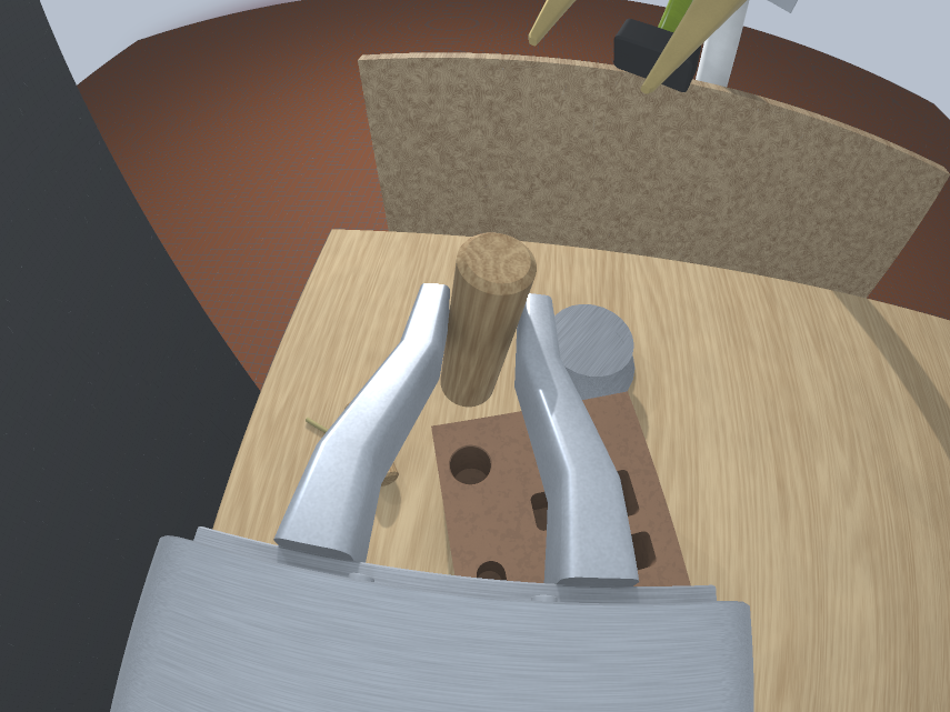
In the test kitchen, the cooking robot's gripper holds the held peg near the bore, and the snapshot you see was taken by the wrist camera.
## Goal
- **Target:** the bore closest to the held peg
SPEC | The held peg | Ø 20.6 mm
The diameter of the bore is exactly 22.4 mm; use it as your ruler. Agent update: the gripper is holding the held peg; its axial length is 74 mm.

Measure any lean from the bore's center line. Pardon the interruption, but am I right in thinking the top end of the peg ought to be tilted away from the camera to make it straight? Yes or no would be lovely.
Yes
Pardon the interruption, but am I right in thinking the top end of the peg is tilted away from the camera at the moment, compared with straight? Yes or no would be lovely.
No
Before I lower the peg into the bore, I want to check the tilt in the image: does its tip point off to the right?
No
